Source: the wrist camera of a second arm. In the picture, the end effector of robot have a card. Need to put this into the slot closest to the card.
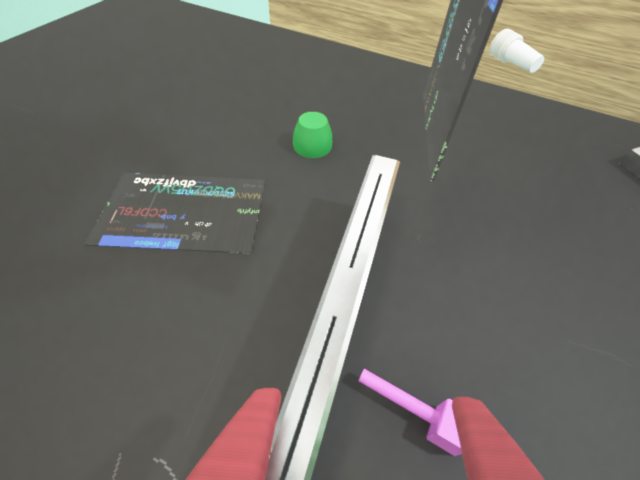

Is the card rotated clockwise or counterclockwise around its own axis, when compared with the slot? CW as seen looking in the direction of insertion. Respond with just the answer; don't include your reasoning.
counterclockwise
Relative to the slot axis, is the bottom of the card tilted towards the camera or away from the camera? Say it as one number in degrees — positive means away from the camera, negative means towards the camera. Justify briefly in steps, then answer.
Bottom at [427, 131]
30 mm back along its center line: [462, 23]
If it were straight, that would be at [461, 28]
The difference has a component of 6.0 px away from the camera
At about 1.61 px/mm, that's 6.0 / 1.61 = 3.7 mm
Its top leans asin(3.7 / 30) = 7° that way, so its bottom points towards the camera
Answer: -7
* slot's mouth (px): [367, 215]
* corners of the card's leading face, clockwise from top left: [422, 97], [425, 97], [433, 179], [429, 178]
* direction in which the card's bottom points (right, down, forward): [-0.08, 0.69, 0.72]
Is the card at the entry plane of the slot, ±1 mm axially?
no
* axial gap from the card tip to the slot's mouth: 42.8 mm
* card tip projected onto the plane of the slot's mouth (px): [398, 218]
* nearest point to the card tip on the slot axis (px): [387, 127]
